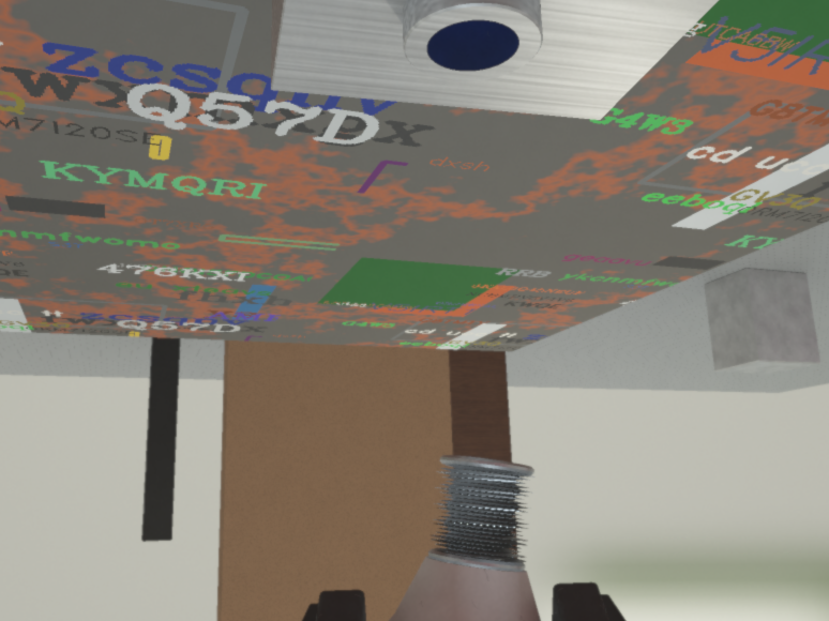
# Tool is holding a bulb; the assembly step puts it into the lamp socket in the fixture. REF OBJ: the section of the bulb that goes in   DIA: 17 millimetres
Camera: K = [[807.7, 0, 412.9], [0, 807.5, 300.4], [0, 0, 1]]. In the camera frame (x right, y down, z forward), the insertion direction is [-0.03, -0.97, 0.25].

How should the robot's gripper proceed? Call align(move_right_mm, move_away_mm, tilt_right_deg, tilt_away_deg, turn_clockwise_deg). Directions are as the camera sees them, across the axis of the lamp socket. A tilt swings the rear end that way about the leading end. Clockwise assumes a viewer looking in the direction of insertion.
align(1.5, 0.1, 9, 0, 0)
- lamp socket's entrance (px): [472, 47]
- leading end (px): [487, 461]
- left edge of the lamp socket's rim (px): [426, 50]
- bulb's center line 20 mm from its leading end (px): [473, 582]
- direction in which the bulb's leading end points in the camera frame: [0.13, -0.96, 0.23]
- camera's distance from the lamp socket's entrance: 16.7 cm
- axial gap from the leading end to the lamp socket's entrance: 80.2 mm
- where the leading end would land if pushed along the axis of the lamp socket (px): [465, 47]
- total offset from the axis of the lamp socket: 1.5 mm
